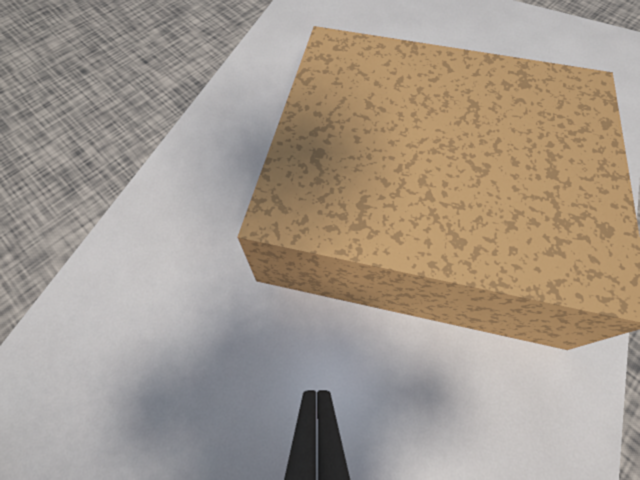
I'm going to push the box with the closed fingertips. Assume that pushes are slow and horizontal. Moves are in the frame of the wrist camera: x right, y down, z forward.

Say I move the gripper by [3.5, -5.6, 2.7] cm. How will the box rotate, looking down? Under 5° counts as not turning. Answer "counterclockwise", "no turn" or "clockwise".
no turn
